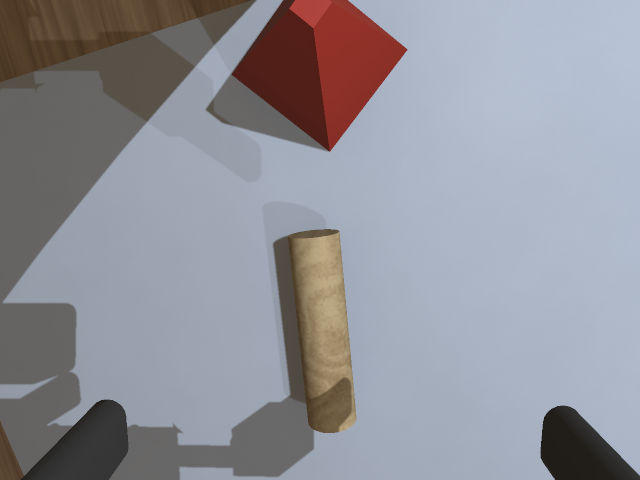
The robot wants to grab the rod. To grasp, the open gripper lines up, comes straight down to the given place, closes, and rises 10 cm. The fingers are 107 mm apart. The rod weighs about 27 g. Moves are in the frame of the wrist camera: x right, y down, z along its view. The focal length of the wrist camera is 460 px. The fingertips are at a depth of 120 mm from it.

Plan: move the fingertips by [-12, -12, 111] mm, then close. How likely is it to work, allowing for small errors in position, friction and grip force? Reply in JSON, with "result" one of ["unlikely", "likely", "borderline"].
{"result": "likely"}
